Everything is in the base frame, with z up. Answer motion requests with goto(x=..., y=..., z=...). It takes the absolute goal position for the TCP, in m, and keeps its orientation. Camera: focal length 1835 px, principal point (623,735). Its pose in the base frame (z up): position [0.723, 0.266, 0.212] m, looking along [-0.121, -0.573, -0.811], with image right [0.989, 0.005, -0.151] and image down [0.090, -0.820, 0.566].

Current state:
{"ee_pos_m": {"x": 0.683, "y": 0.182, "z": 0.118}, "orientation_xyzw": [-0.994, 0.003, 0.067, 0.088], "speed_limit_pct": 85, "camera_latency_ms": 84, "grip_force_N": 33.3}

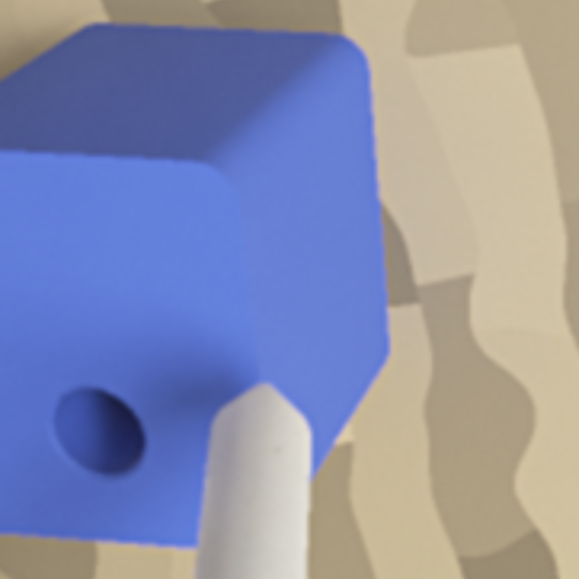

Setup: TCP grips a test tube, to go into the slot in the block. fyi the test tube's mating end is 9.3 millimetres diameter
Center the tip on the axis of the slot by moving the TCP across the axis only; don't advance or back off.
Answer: goto(x=0.662, y=0.174, z=0.118)
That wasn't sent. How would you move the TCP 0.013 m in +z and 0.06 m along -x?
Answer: goto(x=0.623, y=0.182, z=0.131)
